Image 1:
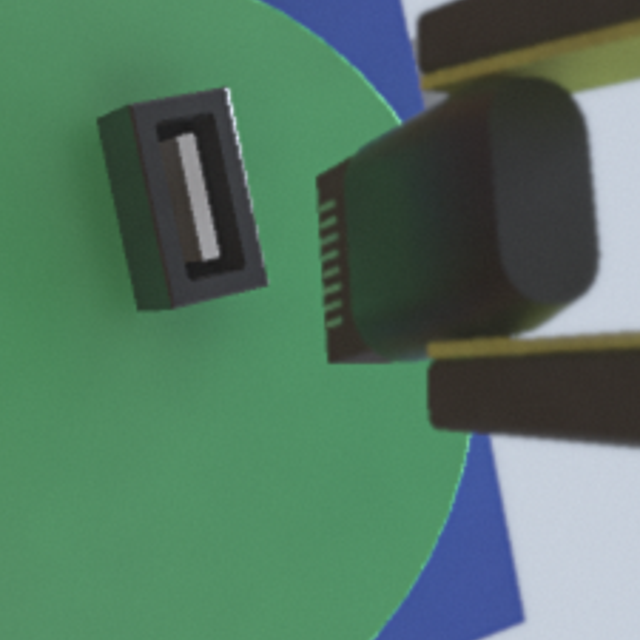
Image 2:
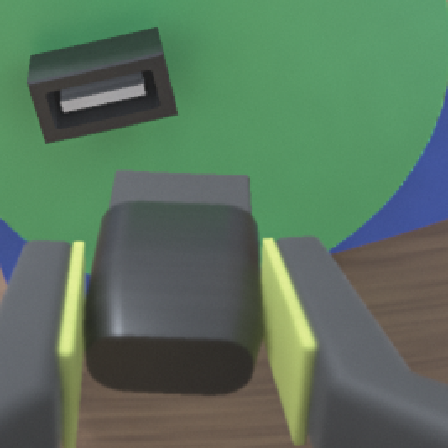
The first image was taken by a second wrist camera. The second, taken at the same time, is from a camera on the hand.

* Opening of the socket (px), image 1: x=201, y=196
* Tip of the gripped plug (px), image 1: x=353, y=269
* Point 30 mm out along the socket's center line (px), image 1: x=322, y=167
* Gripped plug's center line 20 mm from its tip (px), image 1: x=460, y=224
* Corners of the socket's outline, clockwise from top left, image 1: x=154, y=121, x=213, y=110, x=247, y=269, x=188, y=283
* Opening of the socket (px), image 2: x=103, y=100
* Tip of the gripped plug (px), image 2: x=181, y=192
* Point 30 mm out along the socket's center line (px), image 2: x=108, y=197
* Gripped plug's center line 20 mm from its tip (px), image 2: x=175, y=289
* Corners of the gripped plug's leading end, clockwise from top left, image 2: x=115, y=168, x=249, y=173, x=246, y=214, x=115, y=209
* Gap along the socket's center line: 32 mm
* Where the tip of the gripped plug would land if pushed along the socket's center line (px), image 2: x=161, y=88
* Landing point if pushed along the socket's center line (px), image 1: x=216, y=282

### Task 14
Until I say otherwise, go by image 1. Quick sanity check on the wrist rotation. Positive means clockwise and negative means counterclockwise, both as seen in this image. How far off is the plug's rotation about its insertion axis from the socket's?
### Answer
13.3°

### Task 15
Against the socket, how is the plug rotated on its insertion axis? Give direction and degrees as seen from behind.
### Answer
Clockwise 13.3°

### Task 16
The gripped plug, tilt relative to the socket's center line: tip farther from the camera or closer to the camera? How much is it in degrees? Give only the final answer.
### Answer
0.8° farther

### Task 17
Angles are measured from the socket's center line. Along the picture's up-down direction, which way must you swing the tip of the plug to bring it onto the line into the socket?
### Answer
Upward

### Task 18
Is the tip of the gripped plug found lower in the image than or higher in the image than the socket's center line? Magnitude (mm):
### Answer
10 mm lower

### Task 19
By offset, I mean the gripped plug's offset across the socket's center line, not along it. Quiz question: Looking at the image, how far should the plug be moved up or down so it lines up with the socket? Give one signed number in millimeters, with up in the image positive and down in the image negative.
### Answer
+10 mm
